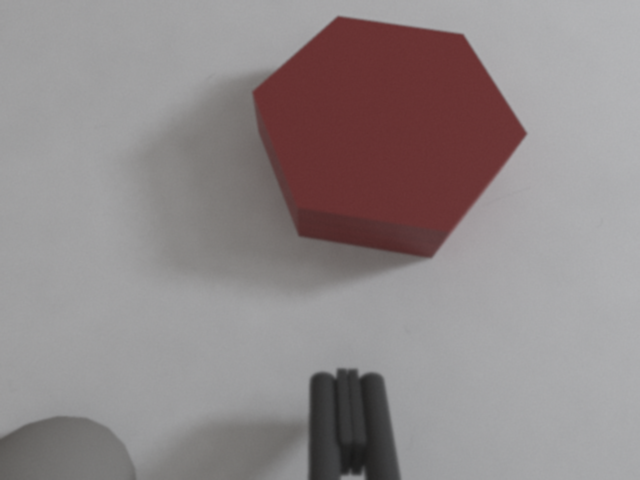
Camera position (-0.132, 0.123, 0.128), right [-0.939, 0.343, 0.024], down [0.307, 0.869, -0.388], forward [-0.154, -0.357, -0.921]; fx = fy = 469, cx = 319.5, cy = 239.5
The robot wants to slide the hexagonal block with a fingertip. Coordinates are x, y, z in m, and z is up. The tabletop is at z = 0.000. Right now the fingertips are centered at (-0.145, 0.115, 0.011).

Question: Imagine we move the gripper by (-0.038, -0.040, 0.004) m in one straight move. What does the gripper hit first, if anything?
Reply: The hexagonal block
